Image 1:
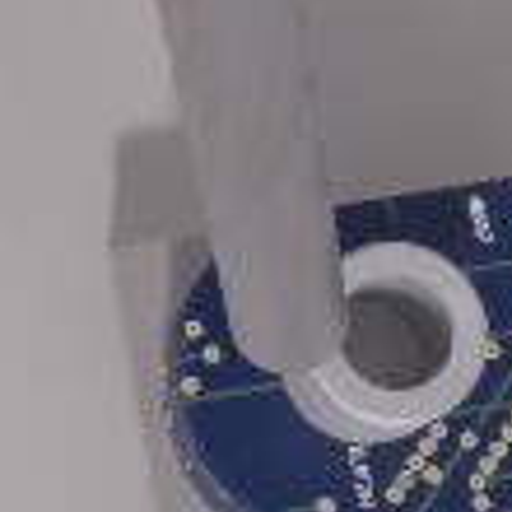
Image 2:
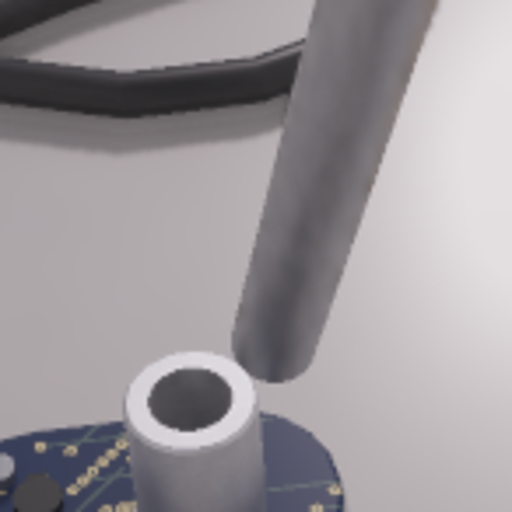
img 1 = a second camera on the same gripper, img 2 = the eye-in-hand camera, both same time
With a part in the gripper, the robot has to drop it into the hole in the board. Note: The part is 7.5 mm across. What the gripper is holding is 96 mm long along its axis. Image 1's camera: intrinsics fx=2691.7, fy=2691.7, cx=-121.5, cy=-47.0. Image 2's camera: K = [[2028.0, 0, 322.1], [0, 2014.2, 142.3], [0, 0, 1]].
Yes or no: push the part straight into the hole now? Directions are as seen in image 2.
No. Swing the part's rear end 7° to the left and 21° further from the camera, pivoting on its tip. Shift the part 7.7 mm to the left and 0.9 mm further from the camera. Then guide it straight in.
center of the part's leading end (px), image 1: [289, 320]
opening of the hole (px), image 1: [395, 332]
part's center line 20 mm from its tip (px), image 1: [260, 166]
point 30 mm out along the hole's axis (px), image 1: [474, 269]
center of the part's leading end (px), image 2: [273, 343]
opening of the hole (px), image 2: [190, 398]
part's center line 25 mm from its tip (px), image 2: [311, 216]
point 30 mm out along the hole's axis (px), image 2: [163, 150]
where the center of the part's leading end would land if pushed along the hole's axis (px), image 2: [277, 398]
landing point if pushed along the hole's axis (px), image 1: [277, 333]
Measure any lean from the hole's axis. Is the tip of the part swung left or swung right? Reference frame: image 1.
It's swung right.
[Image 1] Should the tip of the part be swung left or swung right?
It should be swung left.
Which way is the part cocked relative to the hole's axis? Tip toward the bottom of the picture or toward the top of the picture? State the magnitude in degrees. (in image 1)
19° down
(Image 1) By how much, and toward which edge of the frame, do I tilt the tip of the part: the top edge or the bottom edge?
19° toward the top edge
